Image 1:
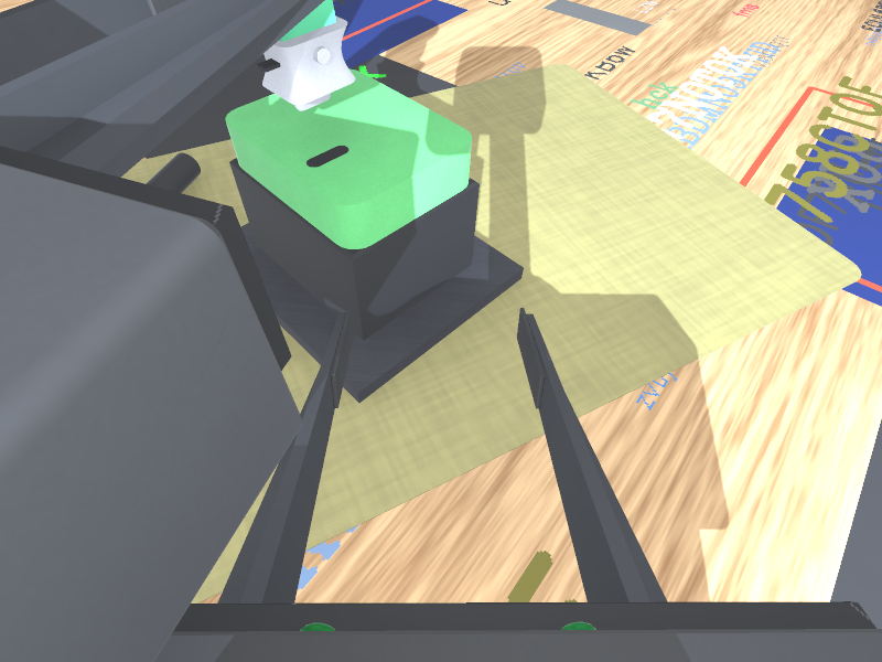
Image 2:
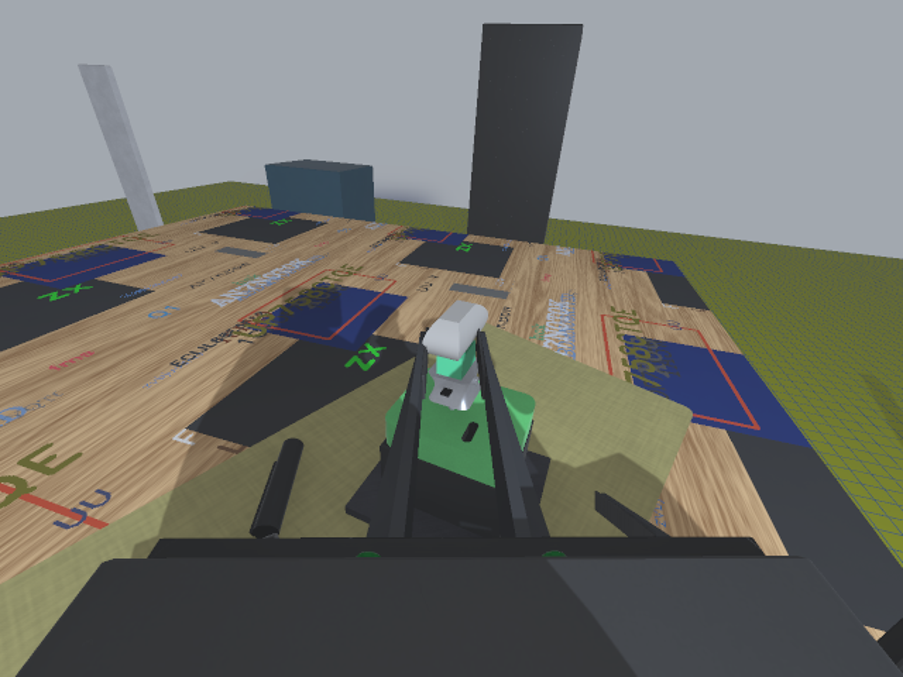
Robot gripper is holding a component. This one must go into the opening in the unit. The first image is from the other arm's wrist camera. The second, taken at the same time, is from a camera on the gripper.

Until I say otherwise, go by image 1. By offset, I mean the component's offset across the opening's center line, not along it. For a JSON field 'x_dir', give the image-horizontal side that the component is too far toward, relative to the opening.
left
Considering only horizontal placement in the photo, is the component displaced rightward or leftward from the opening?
It's displaced leftward.
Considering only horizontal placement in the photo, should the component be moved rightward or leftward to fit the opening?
It should be moved rightward.
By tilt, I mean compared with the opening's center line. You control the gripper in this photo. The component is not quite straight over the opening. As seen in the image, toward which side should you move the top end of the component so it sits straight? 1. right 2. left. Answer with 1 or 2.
1
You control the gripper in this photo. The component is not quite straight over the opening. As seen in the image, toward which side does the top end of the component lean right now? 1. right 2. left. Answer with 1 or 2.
2
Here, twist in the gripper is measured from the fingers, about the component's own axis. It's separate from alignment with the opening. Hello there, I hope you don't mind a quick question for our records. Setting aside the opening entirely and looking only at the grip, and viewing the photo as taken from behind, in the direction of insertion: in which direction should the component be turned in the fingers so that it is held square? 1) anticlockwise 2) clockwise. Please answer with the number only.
1
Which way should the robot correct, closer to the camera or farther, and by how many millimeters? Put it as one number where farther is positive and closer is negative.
-10.7 mm
